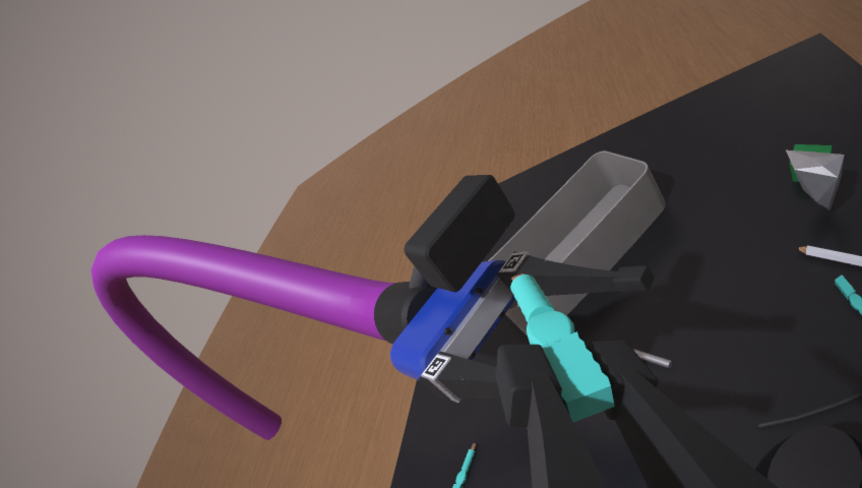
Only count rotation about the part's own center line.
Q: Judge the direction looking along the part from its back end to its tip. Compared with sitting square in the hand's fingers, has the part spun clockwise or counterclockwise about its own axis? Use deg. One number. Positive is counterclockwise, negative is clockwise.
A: +20
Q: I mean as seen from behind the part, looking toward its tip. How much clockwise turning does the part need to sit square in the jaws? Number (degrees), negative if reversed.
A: +20
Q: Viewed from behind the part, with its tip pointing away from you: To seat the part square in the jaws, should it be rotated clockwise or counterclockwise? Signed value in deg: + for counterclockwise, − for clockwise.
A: -20
